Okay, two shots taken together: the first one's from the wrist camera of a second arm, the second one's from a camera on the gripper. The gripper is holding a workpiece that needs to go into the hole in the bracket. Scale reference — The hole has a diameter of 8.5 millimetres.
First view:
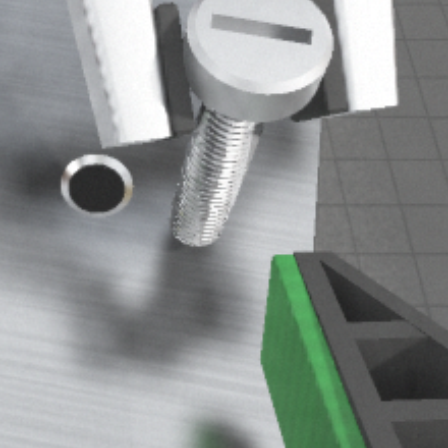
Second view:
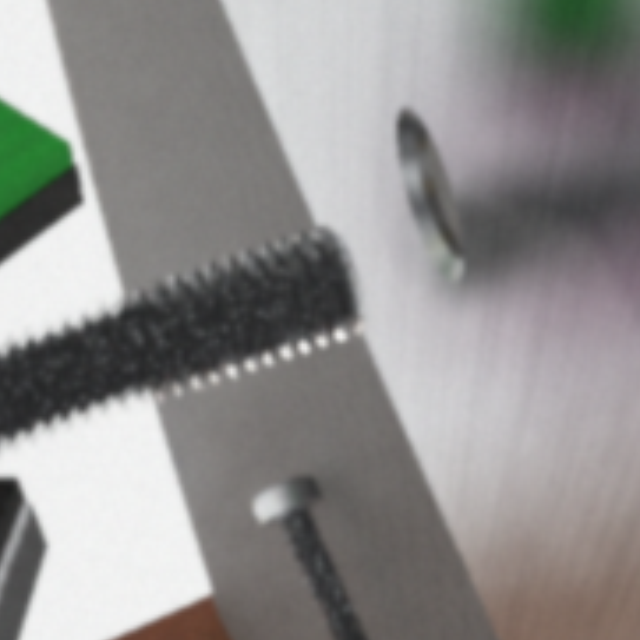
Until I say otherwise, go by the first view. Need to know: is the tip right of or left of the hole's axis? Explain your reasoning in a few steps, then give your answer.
Tip at [195, 222], hole at [96, 185]
Gap along the axis ≈ 3.1 mm
Pushed straight in, it lands at [192, 232]
Its miss has a component of 103.5 px right
Scale that way ≈ 6.87 px/mm
Offset = 103.5 / 6.87 = 15.1 mm
Answer: right

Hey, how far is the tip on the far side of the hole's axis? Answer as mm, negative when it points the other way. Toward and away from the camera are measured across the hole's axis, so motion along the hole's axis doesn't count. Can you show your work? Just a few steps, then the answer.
The first view: tip at [195, 222], hole at [96, 185]
The second view: tip at [347, 277], hole at [428, 194]
Let g be the gap along the axis, d the offset away from the first view's camera, and s the offset to the right in the first view
s ≈ 15.1 mm
In the first view it looks -3.4 mm out along the axis: 0.5 g + 0.86 d - 0.09 s = -3.4
In the second view it looks 6.7 mm out along the axis: 0.97 g - 0.12 d + 0.21 s = 6.7
Solving: g = 3.1 mm, d = -4.2 mm
Answer: -4.2
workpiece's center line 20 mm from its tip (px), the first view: [221, 147]
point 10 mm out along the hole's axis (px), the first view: [101, 149]
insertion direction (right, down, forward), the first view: [-0.03, 0.50, 0.87]
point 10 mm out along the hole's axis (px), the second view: [265, 245]
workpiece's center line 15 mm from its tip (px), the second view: [134, 349]
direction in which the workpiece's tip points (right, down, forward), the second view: [0.89, -0.34, 0.30]
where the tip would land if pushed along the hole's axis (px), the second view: [391, 263]

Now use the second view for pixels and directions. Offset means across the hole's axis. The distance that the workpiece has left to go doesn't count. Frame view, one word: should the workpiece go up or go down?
up

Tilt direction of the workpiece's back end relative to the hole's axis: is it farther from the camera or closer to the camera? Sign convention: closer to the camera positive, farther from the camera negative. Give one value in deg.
0
